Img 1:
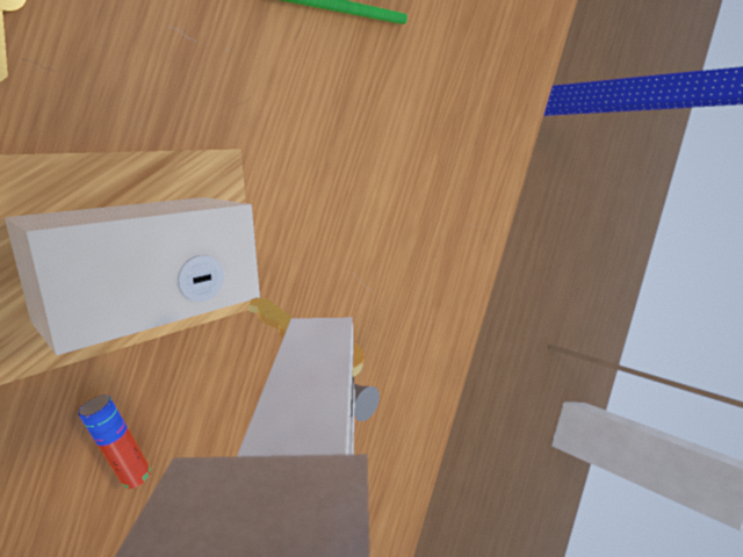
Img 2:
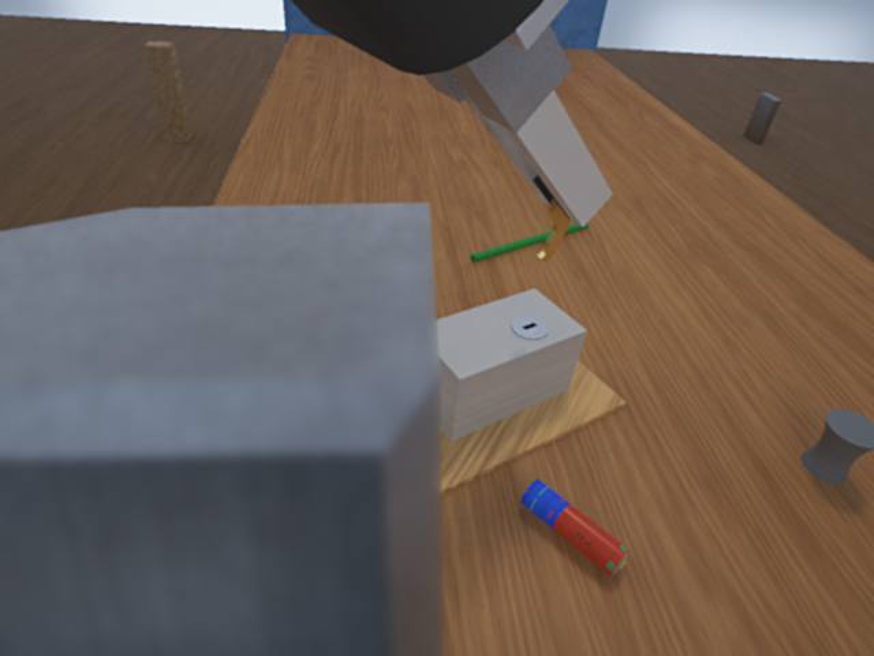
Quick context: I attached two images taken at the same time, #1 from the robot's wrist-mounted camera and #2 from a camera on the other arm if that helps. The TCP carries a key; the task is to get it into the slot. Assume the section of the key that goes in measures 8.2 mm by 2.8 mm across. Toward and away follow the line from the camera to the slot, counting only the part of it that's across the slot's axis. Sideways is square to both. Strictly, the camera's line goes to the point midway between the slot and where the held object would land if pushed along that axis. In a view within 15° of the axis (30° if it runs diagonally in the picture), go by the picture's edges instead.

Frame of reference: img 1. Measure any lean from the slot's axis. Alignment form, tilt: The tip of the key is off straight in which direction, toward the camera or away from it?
The tip is off straight by 9° toward the camera.
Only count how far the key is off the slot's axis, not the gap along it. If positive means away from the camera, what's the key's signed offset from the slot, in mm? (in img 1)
-1 mm
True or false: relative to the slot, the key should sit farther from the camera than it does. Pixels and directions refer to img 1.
True
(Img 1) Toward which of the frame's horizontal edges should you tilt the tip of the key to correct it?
Toward the bottom edge
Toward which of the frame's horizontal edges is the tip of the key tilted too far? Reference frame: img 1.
Toward the top edge
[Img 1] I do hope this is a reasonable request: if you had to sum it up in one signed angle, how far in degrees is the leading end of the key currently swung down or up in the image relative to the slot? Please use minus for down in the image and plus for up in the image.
+11°
